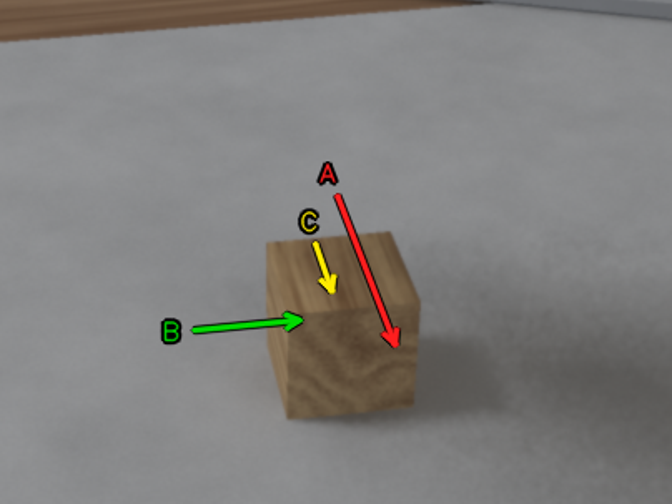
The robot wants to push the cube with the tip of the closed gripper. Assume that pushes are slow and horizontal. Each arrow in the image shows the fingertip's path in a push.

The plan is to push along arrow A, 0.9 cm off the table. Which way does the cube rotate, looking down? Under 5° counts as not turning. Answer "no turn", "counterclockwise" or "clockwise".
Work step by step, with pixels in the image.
The push goes from (337, 196) to (395, 344).
In the image, it goes mostly down.
The center of mass is at (339, 324). Projected to the push's height, it's at (338, 341).
The push's line passes right of the center of mass.
Pushing down, right of the center of mass, turns it clockwise.
Answer: clockwise
